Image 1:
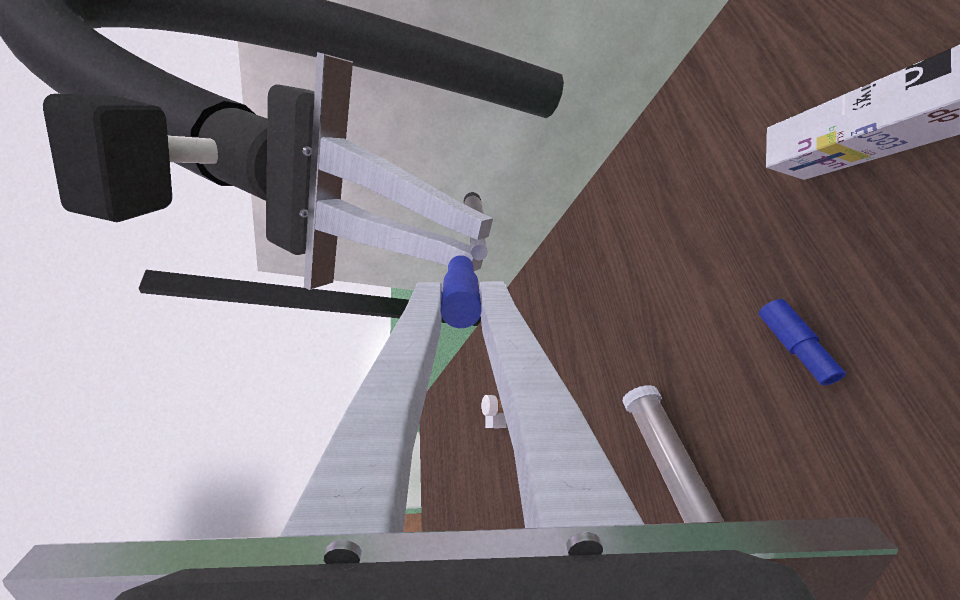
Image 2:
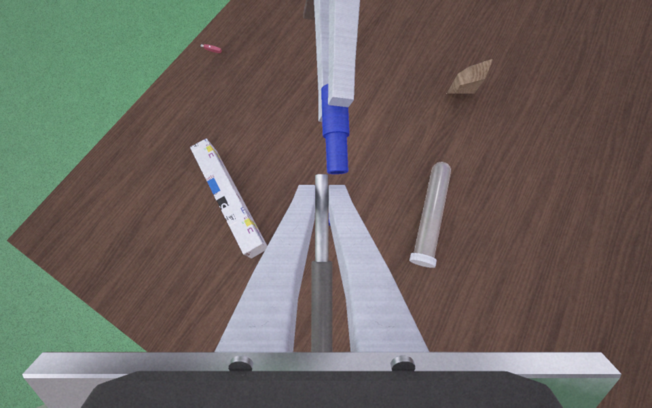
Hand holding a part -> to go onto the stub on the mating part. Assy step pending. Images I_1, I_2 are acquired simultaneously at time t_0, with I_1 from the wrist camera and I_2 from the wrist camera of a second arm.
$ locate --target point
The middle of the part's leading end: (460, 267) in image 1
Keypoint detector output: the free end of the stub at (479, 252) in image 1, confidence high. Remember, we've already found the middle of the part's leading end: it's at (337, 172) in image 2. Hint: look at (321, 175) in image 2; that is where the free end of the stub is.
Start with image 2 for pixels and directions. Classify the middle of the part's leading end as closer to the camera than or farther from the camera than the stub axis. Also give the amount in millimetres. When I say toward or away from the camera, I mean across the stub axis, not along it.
closer, 6.5 mm

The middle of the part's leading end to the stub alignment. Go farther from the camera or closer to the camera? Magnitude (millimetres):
farther, 6.5 mm

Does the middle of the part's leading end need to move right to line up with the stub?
no

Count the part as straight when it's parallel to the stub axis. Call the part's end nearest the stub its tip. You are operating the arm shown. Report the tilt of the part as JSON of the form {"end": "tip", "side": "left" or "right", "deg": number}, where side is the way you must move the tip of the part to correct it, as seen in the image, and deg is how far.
{"end": "tip", "side": "left", "deg": 2}

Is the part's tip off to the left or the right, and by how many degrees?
The right, 2°
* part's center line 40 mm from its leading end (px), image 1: (460, 302)
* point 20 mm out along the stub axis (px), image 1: (481, 269)
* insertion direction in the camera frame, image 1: [-0.03, -0.43, 0.90]
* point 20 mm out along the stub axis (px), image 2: (321, 140)
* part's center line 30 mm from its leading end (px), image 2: (335, 118)
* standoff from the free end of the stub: 0.4 mm
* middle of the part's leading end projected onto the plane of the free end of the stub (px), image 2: (337, 173)
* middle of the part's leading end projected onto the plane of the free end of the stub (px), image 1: (460, 266)

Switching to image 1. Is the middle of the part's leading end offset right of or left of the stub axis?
left

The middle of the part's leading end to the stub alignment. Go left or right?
right
